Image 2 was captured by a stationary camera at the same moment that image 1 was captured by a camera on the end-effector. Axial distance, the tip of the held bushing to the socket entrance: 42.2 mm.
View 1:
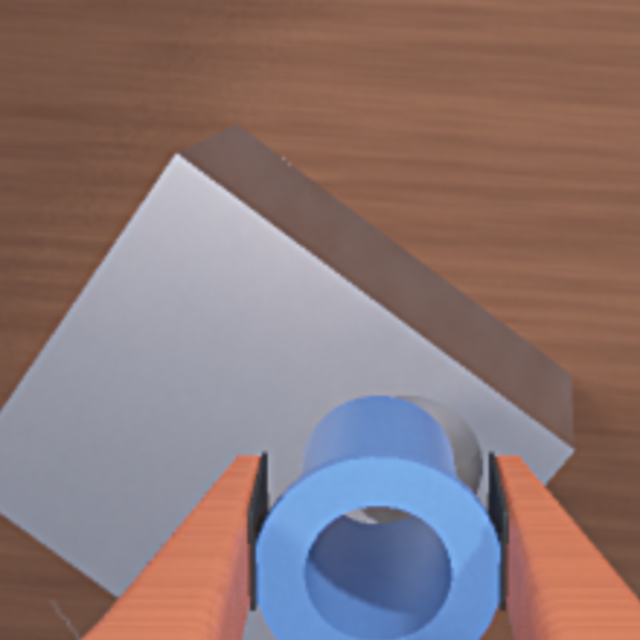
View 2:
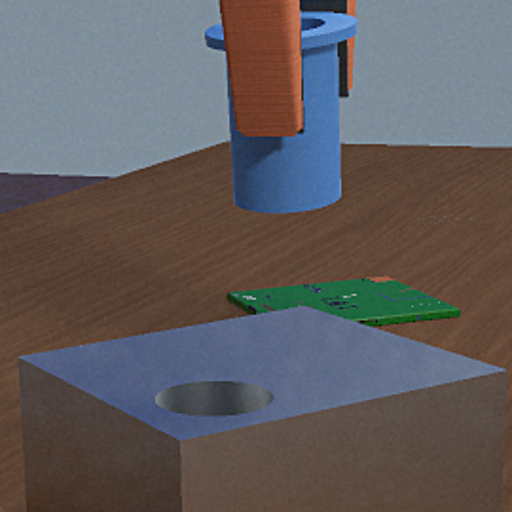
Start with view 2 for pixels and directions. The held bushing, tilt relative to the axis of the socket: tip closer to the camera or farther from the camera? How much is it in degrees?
farther, 7 deg
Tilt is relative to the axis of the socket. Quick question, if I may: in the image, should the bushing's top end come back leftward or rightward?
It should come back 2° rightward.
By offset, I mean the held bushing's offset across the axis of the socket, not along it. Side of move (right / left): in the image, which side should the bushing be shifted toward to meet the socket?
Left
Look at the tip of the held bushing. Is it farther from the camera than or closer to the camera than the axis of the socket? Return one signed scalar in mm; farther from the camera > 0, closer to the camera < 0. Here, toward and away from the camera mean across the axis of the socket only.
-5.2
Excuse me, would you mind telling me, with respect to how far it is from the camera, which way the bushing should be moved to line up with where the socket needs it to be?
Farther from the camera
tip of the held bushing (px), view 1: x=378, y=467
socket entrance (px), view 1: x=410, y=464
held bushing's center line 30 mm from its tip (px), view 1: x=378, y=564
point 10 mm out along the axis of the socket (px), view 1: x=403, y=486
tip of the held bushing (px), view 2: x=287, y=197
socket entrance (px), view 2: x=214, y=397
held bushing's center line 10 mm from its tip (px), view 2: x=285, y=146
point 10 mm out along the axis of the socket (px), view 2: x=213, y=351
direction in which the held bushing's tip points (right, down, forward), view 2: [0.10, 0.91, 0.40]
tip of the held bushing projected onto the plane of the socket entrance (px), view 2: x=286, y=405
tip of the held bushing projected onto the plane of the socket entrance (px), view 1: x=409, y=375
